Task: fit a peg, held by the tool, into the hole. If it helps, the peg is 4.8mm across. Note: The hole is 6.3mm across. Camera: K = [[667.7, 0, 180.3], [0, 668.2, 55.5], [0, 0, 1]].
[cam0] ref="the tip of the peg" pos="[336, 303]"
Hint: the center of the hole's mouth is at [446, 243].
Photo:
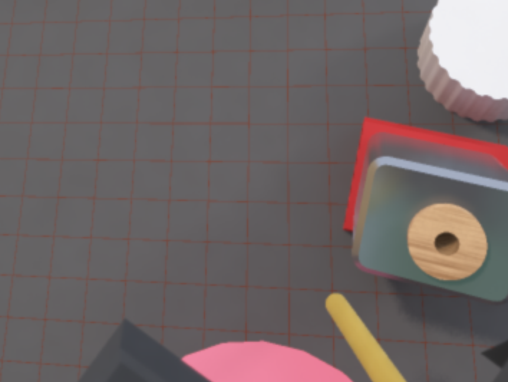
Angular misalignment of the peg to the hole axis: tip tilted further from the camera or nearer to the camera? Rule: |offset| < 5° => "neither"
neither

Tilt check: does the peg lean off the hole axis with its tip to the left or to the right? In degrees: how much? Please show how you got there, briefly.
Tip at [336, 303]
30 mm back along its center line: [377, 364]
If it were straight, that would be at [328, 368]
The difference has a component of 48.2 px to the right
At about 5.54 px/mm, that's 48.2 / 5.54 = 8.7 mm
Its back end leans asin(8.7 / 30) = 17° that way, so its tip points to the left
Final answer: left, 17°

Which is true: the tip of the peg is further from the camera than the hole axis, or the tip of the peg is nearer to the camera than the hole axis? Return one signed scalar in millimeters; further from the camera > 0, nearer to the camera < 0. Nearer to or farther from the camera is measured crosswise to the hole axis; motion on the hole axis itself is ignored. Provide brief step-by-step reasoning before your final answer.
Tip at [336, 303], hole at [446, 243]
Gap along the axis ≈ 32.6 mm
Pushed straight in, it lands at [341, 256]
Its miss has a component of 9.4 px further from the camera
Scale that way ≈ 3.68 px/mm
Offset = 9.4 / 3.68 = 2.6 mm
Final answer: 2.6

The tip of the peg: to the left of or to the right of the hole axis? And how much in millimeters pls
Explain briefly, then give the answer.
Tip at [336, 303], hole at [446, 243]
Gap along the axis ≈ 32.6 mm
Pushed straight in, it lands at [341, 256]
Its miss has a component of 106.8 px to the left
Scale that way ≈ 3.85 px/mm
Offset = 106.8 / 3.85 = 27.7 mm
Final answer: left, 27.7 mm
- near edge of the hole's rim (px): [445, 231]
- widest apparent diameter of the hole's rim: 26 px
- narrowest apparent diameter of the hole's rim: 23 px
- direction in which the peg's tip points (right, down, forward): [-0.02, 0.00, 1.00]
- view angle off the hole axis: 18°
